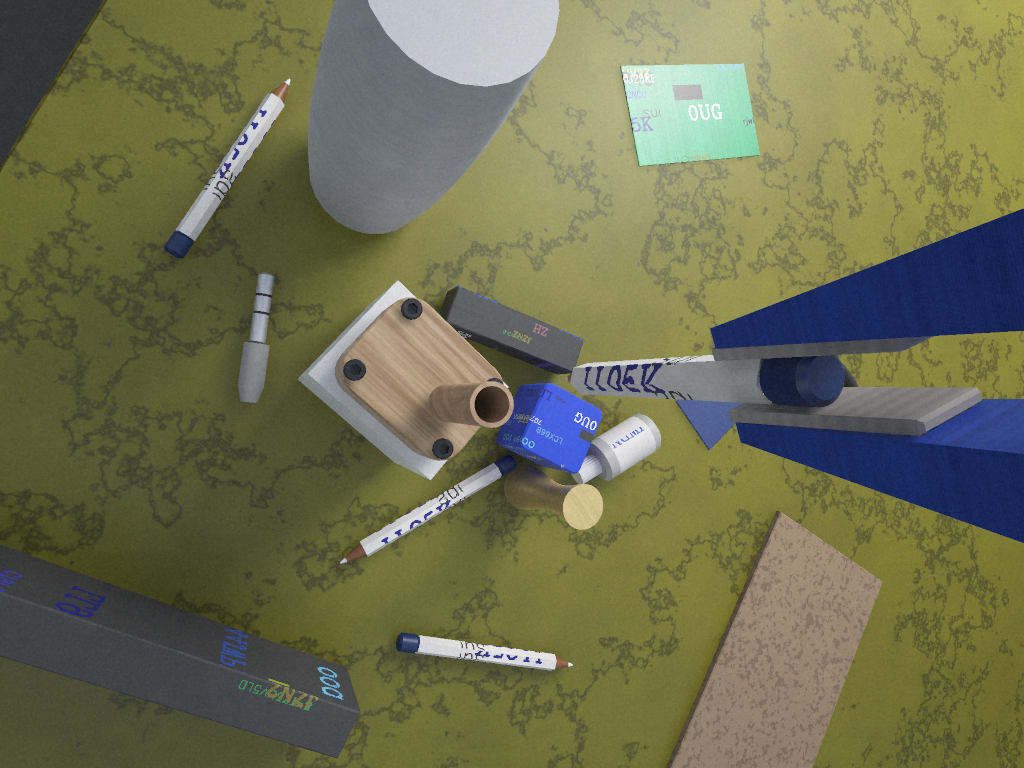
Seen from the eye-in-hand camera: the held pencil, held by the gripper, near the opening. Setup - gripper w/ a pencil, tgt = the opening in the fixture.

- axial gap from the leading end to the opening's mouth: 6.9 mm
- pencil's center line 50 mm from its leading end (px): x=664, y=378

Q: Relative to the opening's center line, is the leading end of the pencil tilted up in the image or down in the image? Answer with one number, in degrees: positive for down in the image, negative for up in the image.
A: -1.3

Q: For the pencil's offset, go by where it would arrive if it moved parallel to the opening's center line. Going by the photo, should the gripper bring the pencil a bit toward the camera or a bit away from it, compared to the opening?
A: A bit toward the camera, 19.1 mm.

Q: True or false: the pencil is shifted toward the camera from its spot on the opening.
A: False

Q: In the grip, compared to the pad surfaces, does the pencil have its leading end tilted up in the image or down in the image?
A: down
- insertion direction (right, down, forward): [-0.38, 0.03, 0.93]

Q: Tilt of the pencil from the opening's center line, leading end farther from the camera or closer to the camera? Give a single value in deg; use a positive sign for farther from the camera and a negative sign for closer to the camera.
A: 4.9

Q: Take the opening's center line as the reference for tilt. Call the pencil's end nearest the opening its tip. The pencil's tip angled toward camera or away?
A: away
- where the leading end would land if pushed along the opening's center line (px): x=556, y=379
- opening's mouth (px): x=492, y=404
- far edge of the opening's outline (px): x=509, y=404
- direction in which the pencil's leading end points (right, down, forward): [-0.30, 0.00, 0.95]
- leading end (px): x=567, y=378

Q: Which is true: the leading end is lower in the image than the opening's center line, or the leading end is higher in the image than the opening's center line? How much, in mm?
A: higher, 6.5 mm

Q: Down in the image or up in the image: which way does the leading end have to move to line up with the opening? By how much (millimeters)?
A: down, 6.5 mm
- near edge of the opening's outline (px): x=474, y=405
